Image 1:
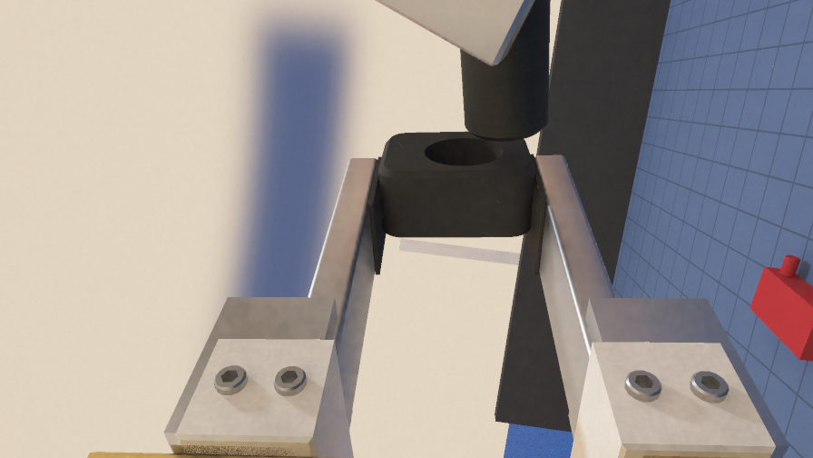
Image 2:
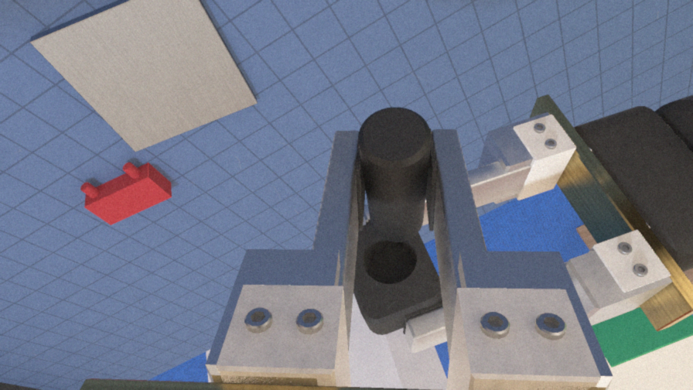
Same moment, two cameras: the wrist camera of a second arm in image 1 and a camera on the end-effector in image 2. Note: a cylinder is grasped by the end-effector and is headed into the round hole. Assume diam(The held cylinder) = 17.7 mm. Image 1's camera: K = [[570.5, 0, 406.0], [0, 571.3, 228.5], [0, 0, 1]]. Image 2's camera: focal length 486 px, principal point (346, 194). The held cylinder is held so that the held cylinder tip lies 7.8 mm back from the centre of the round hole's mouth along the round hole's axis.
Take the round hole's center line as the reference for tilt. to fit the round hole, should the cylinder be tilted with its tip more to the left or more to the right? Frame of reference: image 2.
right

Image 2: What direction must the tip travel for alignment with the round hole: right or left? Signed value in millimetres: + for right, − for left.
-5.1

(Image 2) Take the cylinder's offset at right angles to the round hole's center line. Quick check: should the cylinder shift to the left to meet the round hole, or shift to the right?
It should shift to the left.

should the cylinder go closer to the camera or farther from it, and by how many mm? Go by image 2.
closer to the camera, 10.1 mm

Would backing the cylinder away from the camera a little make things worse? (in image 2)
Yes

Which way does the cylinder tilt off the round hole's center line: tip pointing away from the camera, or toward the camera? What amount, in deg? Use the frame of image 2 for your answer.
away, 3°

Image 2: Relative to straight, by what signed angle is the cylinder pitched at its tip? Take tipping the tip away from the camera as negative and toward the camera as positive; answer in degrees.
-3°
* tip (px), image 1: (506, 127)
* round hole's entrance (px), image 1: (463, 151)
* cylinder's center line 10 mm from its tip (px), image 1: (505, 82)
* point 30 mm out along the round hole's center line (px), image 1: (464, 15)
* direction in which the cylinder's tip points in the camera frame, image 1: [0.11, 0.85, 0.51]
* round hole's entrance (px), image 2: (389, 257)
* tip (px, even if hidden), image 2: (396, 218)
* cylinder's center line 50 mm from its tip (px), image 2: (394, 136)
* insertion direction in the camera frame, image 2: [0.17, 0.48, 0.86]
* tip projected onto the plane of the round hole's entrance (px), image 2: (398, 228)
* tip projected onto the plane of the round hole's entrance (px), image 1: (504, 161)

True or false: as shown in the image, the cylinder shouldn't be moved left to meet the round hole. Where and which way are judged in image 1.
False

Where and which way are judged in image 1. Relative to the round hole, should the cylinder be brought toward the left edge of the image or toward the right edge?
It should be brought toward the left edge.

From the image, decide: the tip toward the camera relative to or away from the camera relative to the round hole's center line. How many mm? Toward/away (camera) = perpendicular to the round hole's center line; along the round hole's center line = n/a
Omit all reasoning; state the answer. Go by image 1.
toward, 6.2 mm

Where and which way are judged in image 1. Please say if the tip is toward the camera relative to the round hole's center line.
yes
